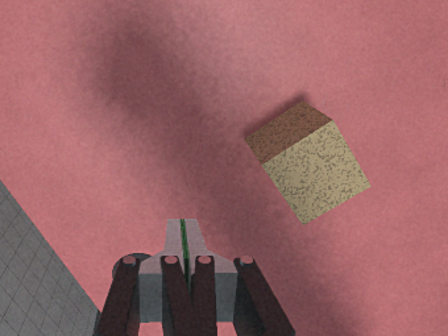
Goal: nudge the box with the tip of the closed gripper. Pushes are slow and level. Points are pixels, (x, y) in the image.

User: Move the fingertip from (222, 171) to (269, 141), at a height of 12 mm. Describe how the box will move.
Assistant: It slides, and turns clockwise by about 40° (seen from above).

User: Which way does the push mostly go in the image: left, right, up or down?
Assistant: right
